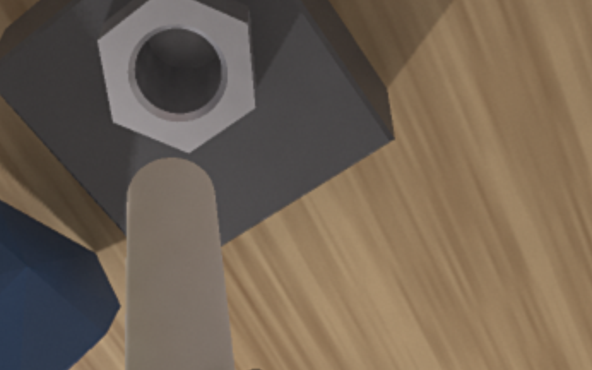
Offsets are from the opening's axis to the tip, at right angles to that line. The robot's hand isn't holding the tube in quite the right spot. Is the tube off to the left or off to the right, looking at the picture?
It's off to the right.

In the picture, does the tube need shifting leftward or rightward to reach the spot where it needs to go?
It needs shifting leftward.

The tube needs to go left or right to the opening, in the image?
Left

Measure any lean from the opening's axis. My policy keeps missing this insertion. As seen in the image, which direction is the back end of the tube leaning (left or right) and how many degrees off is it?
Right, 6 degrees

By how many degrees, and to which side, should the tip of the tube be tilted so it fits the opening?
6° to the right

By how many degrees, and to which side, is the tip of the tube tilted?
6° to the left

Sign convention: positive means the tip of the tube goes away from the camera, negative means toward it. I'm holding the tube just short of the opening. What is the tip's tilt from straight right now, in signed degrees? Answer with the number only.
2

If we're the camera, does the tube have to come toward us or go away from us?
toward us

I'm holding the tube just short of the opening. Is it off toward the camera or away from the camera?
It's off away from the camera.
